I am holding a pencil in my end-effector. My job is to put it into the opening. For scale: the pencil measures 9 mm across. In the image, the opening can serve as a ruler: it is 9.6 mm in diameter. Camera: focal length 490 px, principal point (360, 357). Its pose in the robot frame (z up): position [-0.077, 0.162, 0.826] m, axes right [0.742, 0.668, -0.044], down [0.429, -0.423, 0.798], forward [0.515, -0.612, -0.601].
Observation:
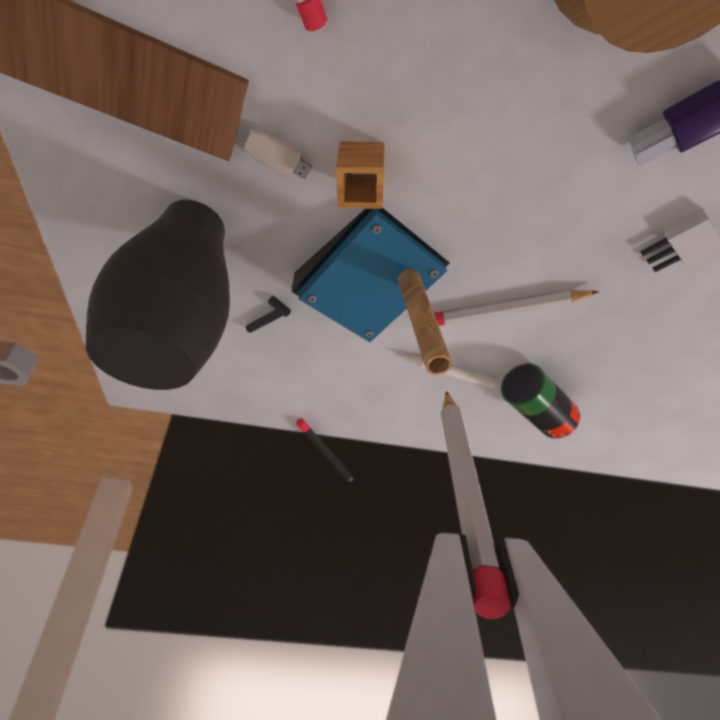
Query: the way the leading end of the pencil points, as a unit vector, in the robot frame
[0.28, -0.31, -0.91]

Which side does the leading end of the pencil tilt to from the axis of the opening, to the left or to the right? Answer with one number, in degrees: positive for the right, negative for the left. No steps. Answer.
4

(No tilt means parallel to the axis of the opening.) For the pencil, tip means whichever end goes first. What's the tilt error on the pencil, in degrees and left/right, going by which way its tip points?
4° right

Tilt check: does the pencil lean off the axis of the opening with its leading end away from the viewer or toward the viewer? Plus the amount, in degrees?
Away, 16°

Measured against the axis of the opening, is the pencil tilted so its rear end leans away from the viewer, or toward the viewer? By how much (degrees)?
Toward, 16°

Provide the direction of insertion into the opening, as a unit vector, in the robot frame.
[0.00, -0.24, -0.97]

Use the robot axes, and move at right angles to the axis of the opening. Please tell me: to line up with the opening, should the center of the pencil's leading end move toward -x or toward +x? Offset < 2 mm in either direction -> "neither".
neither

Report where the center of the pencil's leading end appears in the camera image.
(446, 392)

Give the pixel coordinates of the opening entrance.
(438, 365)

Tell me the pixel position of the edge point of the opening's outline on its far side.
(441, 372)

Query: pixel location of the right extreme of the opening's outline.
(449, 361)

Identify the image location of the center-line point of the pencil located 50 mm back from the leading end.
(463, 472)

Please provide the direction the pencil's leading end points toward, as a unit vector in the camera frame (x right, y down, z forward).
[0.04, -0.48, 0.88]

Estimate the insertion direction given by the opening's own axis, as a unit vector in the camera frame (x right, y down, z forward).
[-0.12, -0.67, 0.73]

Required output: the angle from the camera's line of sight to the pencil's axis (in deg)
33°

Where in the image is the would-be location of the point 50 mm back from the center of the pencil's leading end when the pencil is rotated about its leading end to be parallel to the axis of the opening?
(481, 494)

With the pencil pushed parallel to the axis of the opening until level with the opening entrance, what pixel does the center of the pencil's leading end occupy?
(437, 366)

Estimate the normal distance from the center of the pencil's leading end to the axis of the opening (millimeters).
0.7 mm
